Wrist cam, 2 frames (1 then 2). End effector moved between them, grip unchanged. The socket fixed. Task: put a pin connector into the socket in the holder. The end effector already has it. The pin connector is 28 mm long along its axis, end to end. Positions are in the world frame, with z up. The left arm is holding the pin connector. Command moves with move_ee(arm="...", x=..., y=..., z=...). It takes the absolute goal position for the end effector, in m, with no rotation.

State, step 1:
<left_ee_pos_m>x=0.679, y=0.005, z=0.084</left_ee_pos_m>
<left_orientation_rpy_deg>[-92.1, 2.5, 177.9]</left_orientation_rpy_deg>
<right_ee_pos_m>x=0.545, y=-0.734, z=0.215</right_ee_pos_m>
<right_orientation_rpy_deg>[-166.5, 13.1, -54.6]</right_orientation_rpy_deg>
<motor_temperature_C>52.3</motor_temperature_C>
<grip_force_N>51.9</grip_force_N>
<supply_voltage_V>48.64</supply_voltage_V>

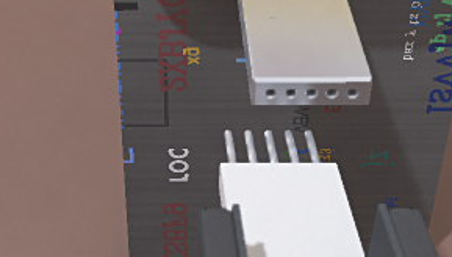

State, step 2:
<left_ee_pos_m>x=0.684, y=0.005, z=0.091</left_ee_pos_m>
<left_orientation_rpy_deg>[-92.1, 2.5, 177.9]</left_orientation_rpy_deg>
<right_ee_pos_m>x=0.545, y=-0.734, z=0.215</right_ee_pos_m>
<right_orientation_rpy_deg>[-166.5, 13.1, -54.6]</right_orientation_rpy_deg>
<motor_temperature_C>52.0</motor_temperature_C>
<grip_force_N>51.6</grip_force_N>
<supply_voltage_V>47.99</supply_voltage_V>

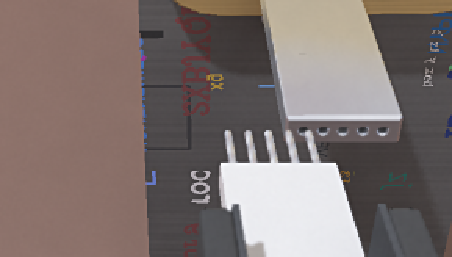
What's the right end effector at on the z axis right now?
0.215 m

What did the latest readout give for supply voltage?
47.99 V

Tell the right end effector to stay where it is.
move_ee(arm="right", x=0.545, y=-0.734, z=0.215)
